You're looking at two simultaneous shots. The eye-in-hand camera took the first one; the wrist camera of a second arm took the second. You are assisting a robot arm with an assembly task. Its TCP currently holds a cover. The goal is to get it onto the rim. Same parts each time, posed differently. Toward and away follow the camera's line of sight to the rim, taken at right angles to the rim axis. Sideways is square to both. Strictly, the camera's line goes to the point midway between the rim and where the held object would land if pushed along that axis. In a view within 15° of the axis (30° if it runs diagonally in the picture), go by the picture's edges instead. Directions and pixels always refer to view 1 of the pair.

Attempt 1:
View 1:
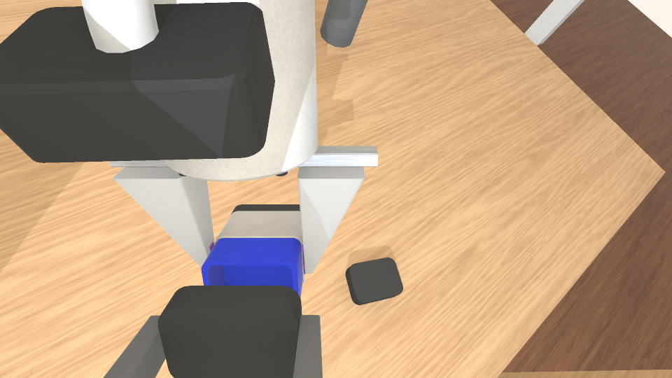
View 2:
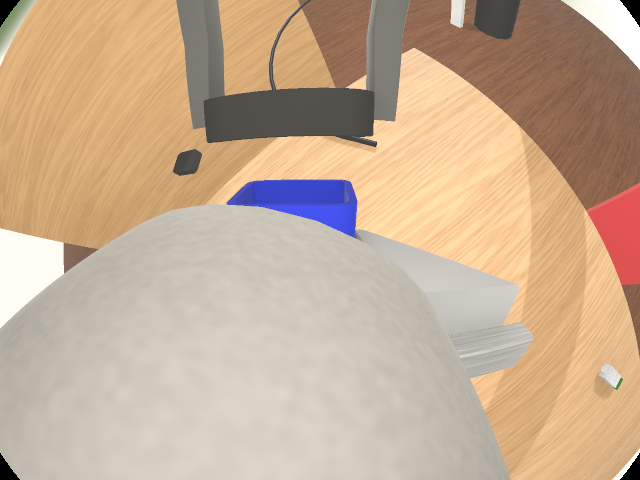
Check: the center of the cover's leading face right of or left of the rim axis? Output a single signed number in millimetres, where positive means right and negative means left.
0.0
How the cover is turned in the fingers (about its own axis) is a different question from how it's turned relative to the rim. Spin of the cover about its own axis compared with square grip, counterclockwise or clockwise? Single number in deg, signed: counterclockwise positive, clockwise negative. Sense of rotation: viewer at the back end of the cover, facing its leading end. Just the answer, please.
0
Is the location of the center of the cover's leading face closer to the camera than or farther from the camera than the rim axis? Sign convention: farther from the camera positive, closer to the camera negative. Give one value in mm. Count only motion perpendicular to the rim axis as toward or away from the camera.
0.0
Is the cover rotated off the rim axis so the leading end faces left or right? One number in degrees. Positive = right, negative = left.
0
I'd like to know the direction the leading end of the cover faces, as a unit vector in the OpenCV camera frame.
[-0.01, -0.37, 0.93]
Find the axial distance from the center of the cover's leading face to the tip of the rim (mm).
19.8

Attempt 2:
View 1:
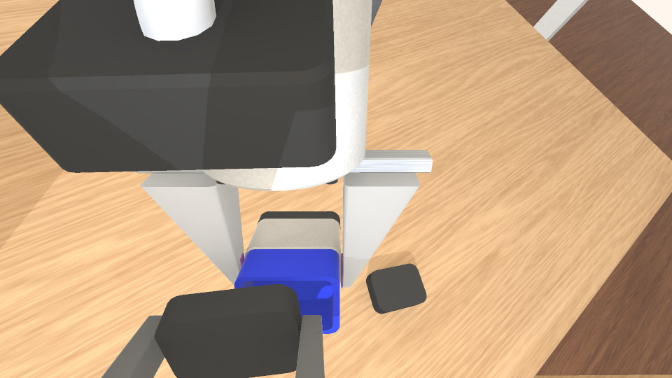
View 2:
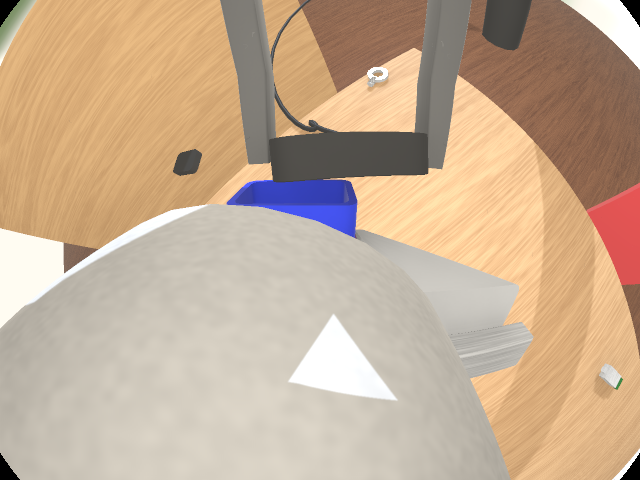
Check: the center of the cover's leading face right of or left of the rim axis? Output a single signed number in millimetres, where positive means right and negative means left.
-17.1
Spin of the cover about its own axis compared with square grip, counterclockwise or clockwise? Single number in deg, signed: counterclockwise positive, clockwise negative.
+5
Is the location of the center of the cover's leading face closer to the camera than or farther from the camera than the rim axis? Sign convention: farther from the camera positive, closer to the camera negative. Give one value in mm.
+6.5
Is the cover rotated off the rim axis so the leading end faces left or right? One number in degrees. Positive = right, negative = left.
-6
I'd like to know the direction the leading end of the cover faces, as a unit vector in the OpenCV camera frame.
[-0.08, -0.51, 0.86]
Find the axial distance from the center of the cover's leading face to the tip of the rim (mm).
6.1

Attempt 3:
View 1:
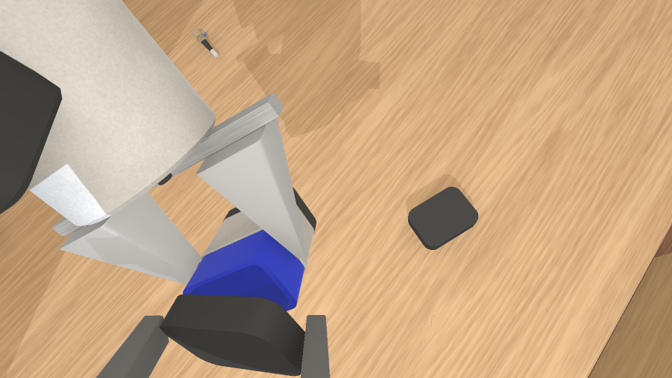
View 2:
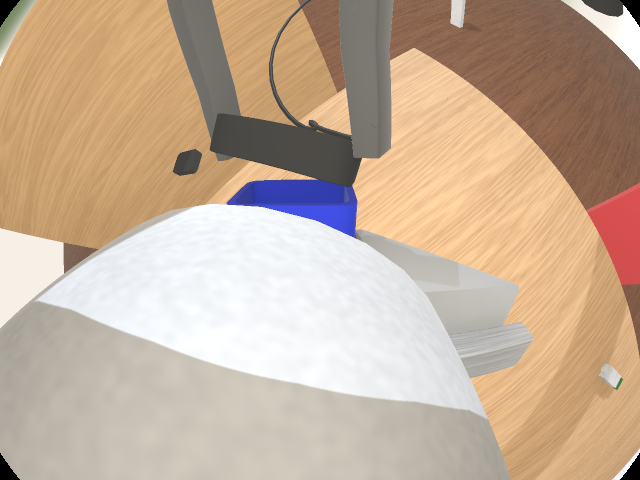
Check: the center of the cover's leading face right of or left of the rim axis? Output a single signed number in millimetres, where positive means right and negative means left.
+4.4
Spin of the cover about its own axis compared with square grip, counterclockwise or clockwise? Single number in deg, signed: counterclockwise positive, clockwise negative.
+21
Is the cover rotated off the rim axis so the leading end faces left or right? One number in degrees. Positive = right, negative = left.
+3
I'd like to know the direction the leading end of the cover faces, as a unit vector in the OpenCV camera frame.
[0.23, -0.70, 0.68]
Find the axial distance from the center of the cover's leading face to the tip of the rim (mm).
8.3
